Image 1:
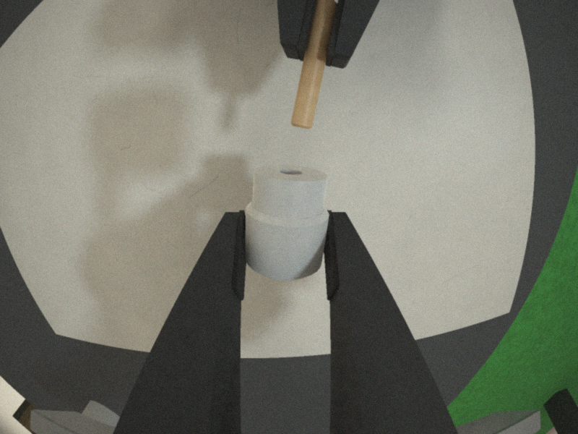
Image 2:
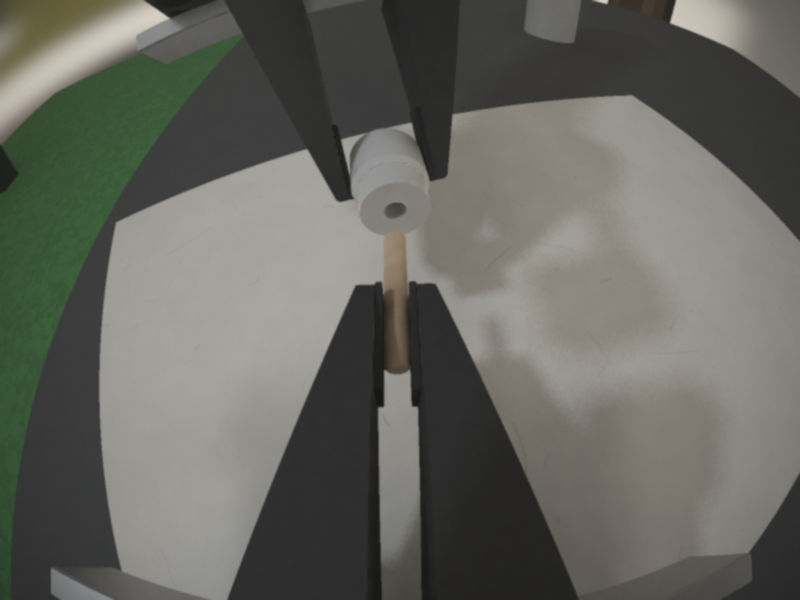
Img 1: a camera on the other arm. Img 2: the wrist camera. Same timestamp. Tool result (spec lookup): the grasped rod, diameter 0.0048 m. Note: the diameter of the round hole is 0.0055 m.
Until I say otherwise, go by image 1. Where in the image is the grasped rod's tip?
(300, 127)

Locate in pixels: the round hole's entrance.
(290, 171)

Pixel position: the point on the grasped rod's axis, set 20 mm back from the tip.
(318, 41)

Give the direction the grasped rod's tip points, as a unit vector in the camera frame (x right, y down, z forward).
[-0.19, 0.92, 0.33]

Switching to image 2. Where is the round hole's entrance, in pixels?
(395, 210)

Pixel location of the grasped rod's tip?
(394, 237)

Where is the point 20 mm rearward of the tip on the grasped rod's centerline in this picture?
(396, 317)

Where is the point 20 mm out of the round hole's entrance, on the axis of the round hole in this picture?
(408, 275)

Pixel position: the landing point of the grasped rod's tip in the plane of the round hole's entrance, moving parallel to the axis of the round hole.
(388, 205)

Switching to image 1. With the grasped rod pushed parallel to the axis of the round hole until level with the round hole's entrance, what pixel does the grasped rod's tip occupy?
(296, 174)

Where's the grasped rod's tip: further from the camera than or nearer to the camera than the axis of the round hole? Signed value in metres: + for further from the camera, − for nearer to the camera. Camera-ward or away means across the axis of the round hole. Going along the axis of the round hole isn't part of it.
-0.0020

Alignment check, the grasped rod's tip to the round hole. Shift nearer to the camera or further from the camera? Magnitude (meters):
Further, 0.0020 m

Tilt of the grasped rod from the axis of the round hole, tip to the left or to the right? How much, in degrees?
Left, 7°

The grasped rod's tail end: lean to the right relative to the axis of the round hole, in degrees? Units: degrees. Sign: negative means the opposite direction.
7

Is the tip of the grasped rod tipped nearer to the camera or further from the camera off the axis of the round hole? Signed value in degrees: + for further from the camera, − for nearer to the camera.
-1

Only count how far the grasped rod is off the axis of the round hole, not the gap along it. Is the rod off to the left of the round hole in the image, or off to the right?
It's off to the right.

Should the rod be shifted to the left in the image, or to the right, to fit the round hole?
It should be shifted to the left.
